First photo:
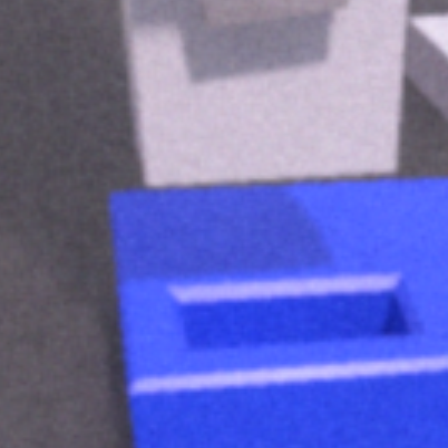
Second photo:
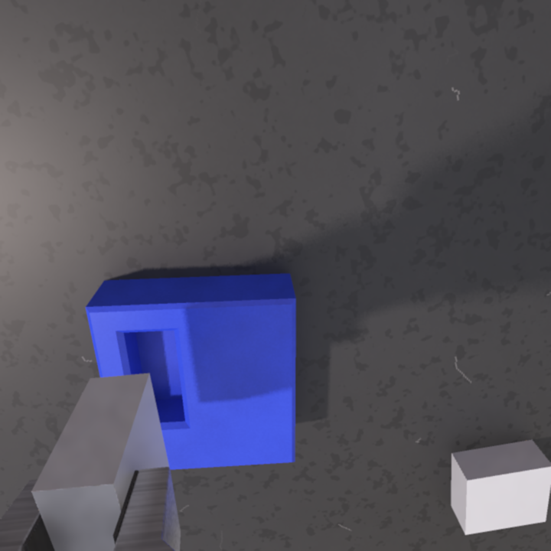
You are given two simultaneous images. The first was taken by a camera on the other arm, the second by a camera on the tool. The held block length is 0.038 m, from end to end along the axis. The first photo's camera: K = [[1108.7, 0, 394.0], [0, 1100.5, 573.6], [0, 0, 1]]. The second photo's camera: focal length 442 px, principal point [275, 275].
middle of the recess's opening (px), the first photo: [295, 310]
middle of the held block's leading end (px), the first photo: [264, 156]
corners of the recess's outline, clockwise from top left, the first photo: [179, 292], [393, 280], [414, 329], [188, 344]
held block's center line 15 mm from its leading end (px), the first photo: [263, 64]
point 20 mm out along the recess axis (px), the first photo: [296, 211]
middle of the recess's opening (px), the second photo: [155, 382]
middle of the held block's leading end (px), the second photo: [133, 430]
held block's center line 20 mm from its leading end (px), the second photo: [116, 485]
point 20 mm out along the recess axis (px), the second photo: [144, 420]
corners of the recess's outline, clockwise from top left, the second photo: [122, 335], [173, 333], [184, 424], [138, 427]
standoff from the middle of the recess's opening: 30 mm
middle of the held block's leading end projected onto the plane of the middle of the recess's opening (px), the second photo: [152, 370]
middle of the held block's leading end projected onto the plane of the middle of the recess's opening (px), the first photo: [267, 313]
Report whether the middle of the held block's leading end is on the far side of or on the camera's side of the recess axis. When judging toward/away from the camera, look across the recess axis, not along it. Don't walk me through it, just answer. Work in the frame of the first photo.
camera's side
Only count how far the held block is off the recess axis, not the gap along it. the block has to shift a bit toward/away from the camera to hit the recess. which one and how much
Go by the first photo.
away, 1 mm
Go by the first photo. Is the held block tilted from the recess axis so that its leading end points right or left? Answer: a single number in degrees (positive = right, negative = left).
0
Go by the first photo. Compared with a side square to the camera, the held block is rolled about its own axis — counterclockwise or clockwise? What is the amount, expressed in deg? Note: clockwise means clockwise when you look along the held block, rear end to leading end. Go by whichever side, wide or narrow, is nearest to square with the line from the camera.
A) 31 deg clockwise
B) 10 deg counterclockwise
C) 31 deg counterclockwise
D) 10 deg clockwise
B
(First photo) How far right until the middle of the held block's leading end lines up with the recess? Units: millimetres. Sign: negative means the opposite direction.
5
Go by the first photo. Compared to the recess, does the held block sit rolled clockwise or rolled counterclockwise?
counterclockwise
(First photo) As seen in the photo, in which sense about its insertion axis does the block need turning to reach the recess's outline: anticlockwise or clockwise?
clockwise
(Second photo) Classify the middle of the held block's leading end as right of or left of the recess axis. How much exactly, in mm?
2 mm left
